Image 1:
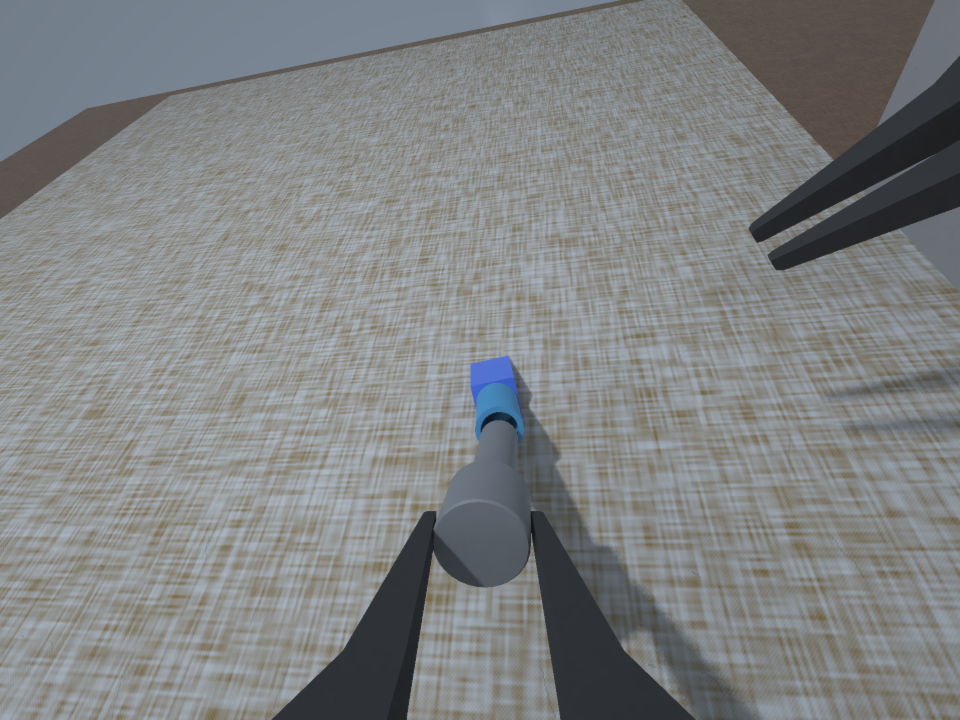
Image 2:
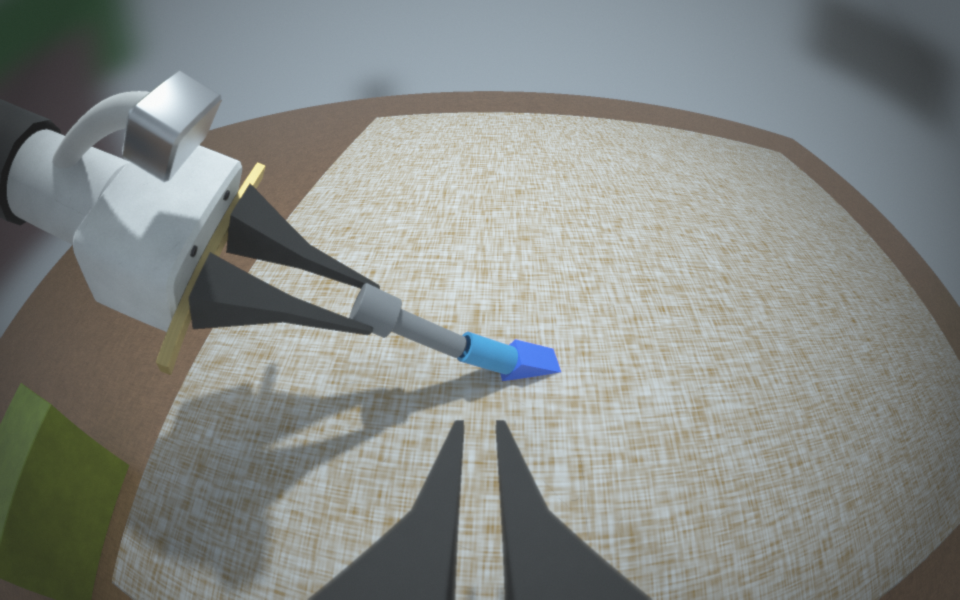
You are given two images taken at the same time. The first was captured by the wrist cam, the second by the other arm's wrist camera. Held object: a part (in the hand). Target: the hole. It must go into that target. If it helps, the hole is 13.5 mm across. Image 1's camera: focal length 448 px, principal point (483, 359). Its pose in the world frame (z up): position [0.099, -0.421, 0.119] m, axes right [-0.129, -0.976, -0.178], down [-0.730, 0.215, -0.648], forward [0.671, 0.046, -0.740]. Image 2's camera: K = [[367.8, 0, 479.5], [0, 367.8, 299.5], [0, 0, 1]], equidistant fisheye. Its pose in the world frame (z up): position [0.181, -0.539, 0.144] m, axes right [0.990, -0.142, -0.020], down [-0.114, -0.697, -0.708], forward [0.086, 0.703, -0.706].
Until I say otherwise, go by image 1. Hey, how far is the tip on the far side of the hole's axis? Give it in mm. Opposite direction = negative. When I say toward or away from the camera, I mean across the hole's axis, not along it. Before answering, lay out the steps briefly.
Image 1: tip at (499, 436), hole at (499, 429)
Image 2: tip at (460, 347), hole at (464, 346)
Let g be the gap along the axis, d the offset away from image 1's camera, and s the offset to the right in image 1
s ≈ -0.2 mm
In image 1 it looks 2.4 mm out along the axis: 0.36 g + 0.93 d = 2.4
In image 2 it looks 1.5 mm out along the axis: 0.87 g + 0.39 d - 0.3 s = 1.5
Solving: g = 0.6 mm, d = 2.3 mm
Answer: 2.3
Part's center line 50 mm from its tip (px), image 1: (486, 514)
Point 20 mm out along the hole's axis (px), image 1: (501, 453)
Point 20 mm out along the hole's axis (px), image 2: (432, 336)
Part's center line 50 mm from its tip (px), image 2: (379, 312)
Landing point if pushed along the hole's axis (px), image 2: (461, 348)
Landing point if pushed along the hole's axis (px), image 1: (499, 435)
